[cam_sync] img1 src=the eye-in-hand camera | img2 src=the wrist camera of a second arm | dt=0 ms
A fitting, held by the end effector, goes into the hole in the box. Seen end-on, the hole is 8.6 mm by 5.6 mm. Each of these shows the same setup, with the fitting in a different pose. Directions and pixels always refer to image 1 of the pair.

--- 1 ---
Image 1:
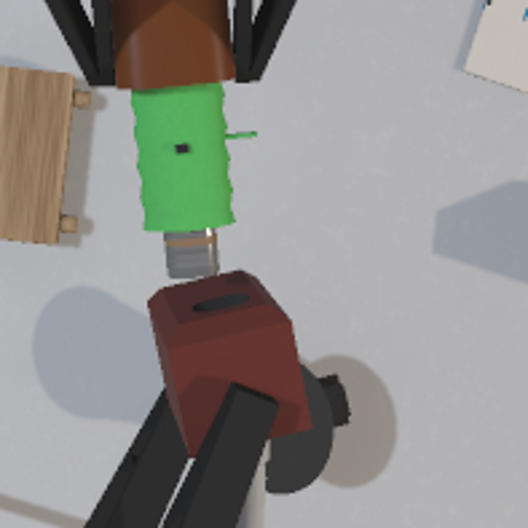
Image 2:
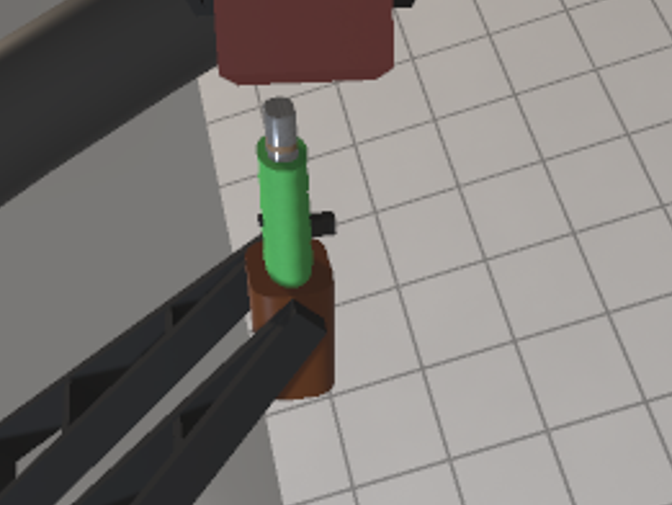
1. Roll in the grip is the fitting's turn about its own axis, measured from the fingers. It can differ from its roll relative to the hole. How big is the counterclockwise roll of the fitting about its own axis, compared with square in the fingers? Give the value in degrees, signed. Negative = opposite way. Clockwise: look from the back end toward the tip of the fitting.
0

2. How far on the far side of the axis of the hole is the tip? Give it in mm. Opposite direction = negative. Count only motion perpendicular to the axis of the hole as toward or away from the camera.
0.1

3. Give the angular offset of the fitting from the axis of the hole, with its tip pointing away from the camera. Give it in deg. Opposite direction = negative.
-1

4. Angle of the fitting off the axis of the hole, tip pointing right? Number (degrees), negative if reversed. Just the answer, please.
-6

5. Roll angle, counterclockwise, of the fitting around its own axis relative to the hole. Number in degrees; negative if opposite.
-8

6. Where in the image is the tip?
(193, 274)

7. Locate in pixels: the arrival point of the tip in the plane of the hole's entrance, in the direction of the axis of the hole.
(200, 306)

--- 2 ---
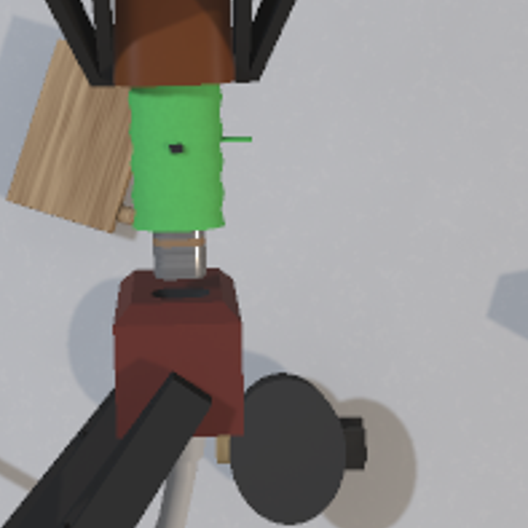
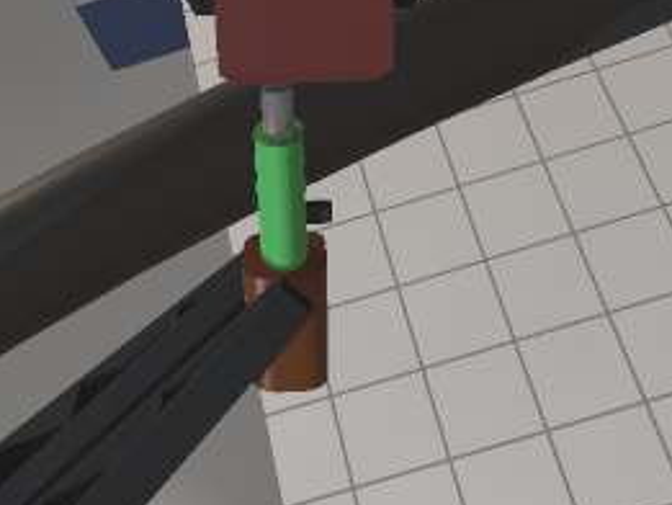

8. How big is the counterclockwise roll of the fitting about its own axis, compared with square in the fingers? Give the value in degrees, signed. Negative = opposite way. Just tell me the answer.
0

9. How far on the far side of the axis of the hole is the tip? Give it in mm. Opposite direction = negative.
0.0

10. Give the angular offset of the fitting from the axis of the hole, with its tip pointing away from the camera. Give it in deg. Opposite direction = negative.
0

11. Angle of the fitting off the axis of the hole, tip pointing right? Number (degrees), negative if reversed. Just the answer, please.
0

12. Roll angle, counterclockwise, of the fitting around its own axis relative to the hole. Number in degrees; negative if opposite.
0

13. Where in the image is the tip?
(180, 275)

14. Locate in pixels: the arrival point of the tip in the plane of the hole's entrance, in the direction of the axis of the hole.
(180, 293)

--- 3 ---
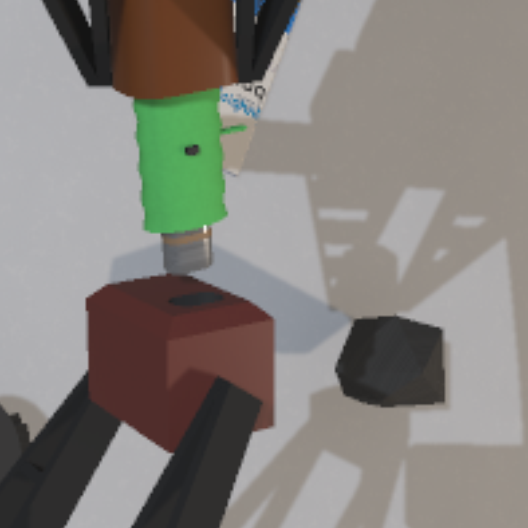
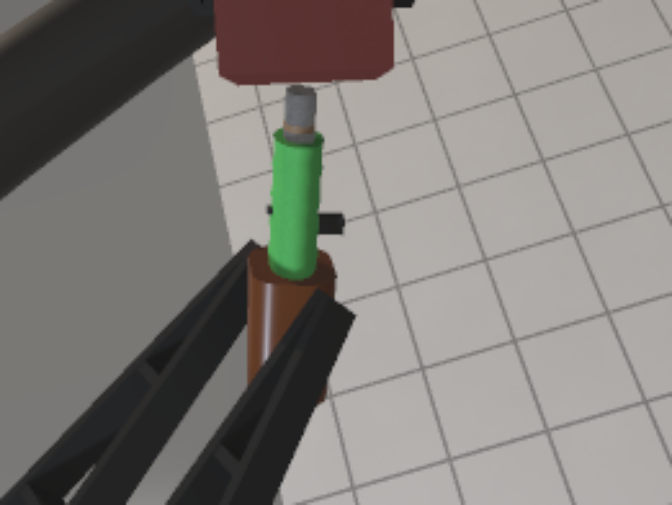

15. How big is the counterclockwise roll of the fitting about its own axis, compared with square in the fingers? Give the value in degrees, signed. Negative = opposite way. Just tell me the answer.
26

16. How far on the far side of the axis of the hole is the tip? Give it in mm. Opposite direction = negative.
3.7

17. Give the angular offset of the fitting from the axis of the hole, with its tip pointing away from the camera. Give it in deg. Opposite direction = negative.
8

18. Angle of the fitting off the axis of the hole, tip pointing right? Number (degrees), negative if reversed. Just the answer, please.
3

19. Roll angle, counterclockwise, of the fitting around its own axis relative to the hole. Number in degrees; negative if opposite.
-5

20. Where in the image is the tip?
(188, 266)

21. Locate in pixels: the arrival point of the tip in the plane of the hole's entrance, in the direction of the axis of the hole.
(189, 292)

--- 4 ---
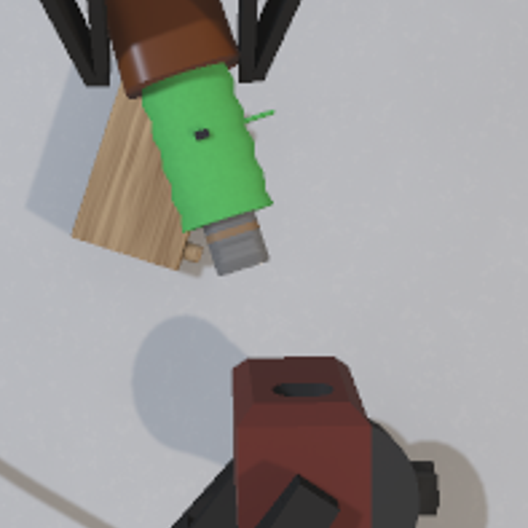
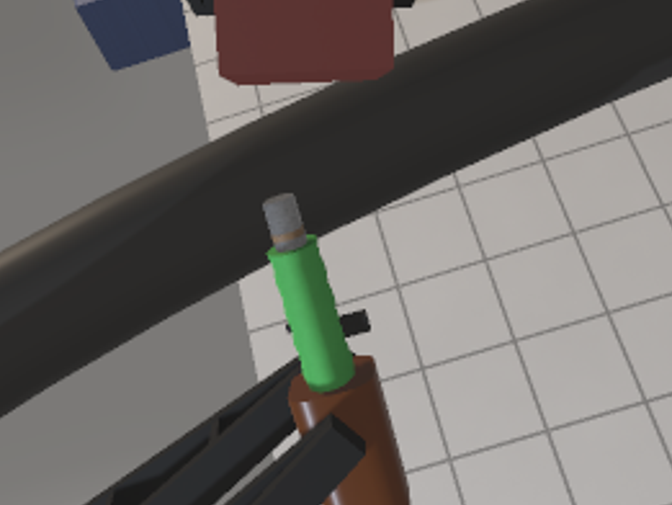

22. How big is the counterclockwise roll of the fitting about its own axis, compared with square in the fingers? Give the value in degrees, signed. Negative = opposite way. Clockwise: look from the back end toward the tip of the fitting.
-2

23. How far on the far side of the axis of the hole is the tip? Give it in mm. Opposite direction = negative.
-0.8

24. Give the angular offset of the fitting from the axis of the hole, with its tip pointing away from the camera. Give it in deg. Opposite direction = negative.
-14

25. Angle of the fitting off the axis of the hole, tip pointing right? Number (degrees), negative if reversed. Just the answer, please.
17

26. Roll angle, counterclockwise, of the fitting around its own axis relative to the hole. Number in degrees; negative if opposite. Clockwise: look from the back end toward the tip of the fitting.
1

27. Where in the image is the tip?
(244, 269)

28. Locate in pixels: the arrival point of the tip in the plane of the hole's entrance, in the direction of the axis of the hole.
(246, 391)
